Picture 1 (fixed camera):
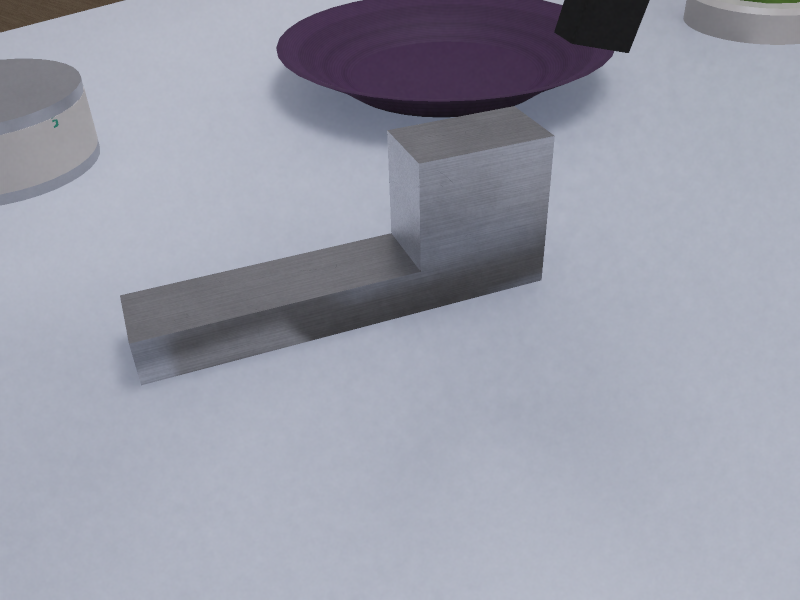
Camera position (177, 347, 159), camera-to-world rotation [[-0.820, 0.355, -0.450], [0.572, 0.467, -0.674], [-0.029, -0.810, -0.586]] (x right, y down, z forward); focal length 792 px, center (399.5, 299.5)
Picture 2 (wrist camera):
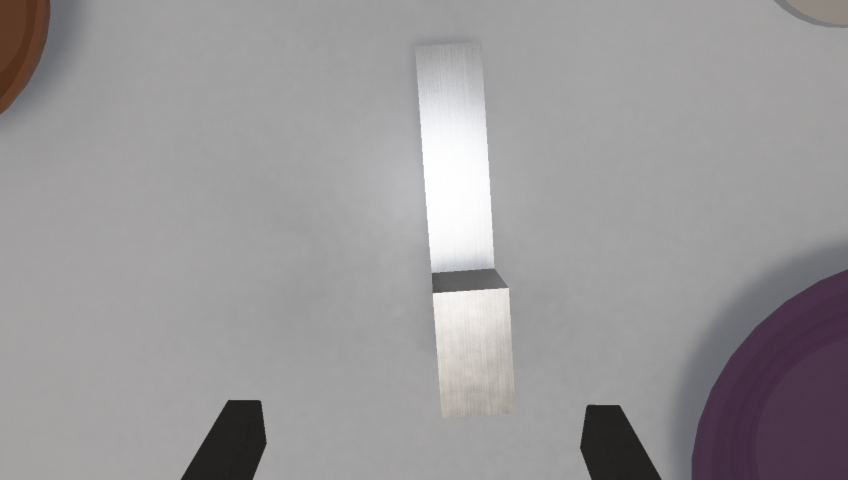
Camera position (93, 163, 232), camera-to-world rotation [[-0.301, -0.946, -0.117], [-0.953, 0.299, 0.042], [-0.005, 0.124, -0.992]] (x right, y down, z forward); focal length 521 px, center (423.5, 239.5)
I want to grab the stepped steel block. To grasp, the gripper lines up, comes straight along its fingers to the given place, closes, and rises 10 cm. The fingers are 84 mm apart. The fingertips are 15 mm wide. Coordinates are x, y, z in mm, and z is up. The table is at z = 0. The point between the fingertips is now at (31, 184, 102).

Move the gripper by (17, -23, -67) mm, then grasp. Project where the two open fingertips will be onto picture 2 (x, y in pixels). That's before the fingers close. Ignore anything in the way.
(359, 282) and (577, 285)

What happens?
It's held firmly, and lifts cleanly.

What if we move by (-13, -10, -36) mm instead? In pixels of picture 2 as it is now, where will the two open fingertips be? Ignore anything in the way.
(339, 398) and (590, 402)

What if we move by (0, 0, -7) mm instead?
(272, 410) and (575, 415)

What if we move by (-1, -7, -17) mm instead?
(304, 392) and (589, 396)
